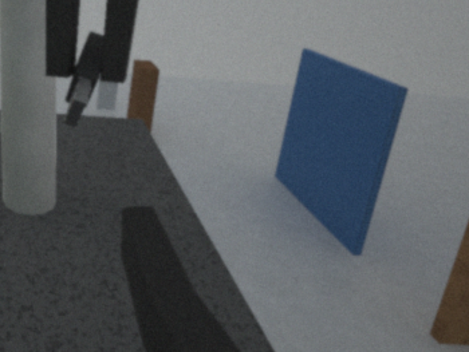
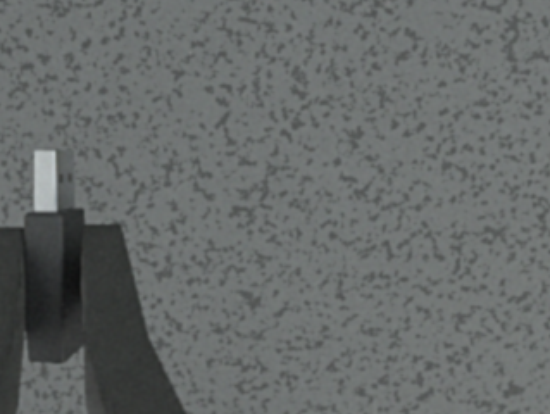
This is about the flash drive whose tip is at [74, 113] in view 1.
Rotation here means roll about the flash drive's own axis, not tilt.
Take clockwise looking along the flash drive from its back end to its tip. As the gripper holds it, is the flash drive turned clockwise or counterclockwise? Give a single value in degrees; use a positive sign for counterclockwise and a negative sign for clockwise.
18
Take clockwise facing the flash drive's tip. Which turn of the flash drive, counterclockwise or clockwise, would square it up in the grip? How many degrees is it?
Counterclockwise, 18 degrees
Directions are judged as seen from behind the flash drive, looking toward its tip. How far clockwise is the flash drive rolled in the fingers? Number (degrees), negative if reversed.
-18
